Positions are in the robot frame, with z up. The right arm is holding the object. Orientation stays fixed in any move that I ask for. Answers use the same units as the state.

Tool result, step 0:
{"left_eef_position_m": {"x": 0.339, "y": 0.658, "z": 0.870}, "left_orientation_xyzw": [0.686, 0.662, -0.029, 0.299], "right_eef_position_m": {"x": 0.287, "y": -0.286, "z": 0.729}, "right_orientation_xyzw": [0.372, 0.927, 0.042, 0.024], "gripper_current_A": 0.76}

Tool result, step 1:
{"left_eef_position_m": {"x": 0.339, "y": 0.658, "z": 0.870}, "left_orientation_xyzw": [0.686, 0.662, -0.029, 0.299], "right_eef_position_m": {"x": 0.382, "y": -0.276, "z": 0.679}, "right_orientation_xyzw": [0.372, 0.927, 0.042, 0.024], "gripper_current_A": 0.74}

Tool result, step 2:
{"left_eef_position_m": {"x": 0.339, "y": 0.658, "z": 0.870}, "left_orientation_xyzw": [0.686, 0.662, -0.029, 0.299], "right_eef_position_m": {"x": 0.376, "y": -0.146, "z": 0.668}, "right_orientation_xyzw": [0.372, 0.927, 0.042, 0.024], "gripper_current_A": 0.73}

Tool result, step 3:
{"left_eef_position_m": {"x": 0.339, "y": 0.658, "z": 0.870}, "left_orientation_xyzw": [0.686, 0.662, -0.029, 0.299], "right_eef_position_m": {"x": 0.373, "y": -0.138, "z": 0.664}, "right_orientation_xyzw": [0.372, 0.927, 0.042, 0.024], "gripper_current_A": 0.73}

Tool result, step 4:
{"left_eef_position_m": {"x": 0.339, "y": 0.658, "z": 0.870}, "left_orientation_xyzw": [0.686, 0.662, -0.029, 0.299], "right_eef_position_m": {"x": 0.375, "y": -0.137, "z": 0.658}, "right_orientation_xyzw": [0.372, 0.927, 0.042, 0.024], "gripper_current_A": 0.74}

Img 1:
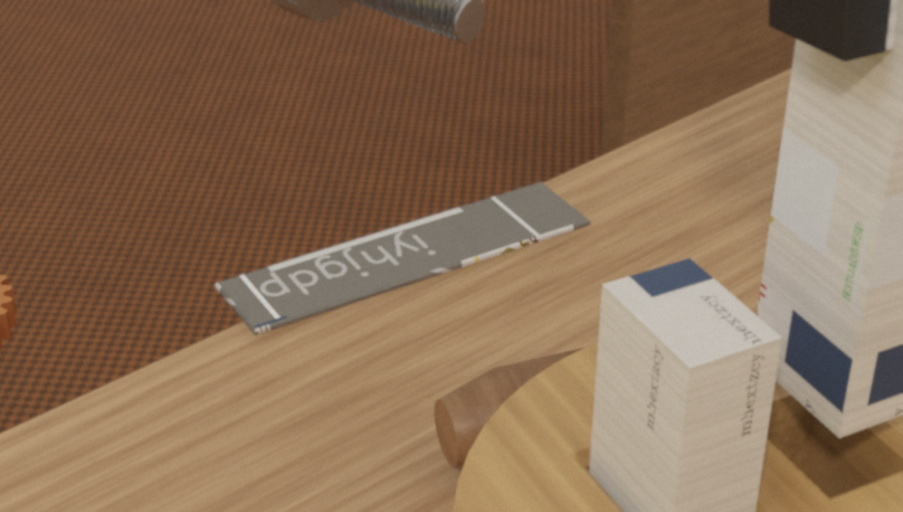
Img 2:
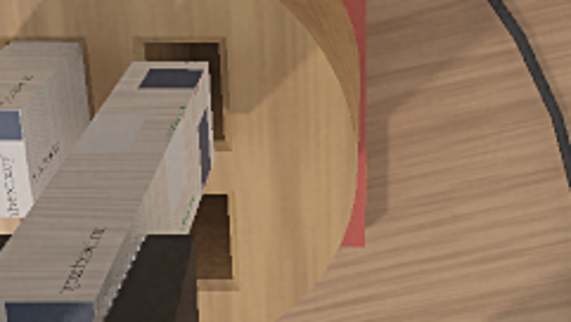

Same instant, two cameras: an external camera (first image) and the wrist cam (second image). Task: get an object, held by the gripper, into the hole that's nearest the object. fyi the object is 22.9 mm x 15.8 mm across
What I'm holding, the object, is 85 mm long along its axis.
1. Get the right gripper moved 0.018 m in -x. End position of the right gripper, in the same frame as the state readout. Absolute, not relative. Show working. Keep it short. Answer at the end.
Now at {"x": 0.375, "y": -0.137, "z": 0.658}
Move by {"x": -0.018, "y": 0.000, "z": 0.000}
x: 0.375 - 0.018 = 0.357
y: -0.137 + 0.000 = -0.137
z: 0.658 + 0.000 = 0.658
Final answer: {"x": 0.357, "y": -0.137, "z": 0.658}
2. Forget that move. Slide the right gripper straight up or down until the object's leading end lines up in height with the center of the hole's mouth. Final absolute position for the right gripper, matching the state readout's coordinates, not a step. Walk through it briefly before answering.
Now at {"x": 0.375, "y": -0.137, "z": 0.658}
Move by {"x": 0.000, "y": 0.000, "z": -0.009}
x: 0.375 + 0.000 = 0.375
y: -0.137 + 0.000 = -0.137
z: 0.658 - 0.009 = 0.649
Final answer: {"x": 0.375, "y": -0.137, "z": 0.649}
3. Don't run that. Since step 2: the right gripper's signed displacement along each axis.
{"x": -0.001, "y": 0.009, "z": -0.010}
